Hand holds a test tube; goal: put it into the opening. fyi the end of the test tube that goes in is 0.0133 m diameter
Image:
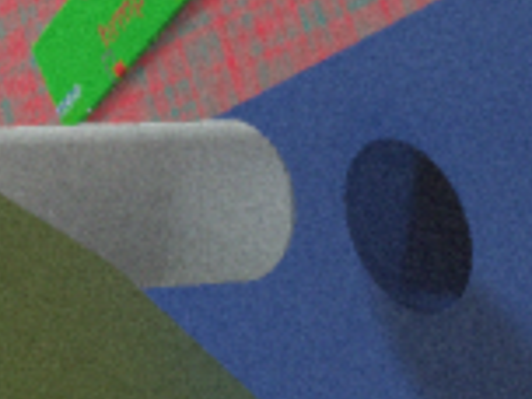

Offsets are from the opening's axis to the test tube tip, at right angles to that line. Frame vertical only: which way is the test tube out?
Toward the top
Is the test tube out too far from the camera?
Yes
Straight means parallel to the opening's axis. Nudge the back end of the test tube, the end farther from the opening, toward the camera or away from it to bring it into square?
Away from it
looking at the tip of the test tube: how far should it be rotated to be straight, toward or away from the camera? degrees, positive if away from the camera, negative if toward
-6°
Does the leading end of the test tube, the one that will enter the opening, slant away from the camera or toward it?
away
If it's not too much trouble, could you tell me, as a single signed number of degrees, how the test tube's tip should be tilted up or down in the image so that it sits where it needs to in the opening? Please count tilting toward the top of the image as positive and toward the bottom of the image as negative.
+7°
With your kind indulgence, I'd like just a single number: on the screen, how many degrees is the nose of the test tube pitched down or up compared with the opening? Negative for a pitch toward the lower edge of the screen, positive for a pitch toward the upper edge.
-7°
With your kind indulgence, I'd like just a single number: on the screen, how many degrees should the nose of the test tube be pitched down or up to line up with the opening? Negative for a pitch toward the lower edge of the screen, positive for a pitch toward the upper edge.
+7°
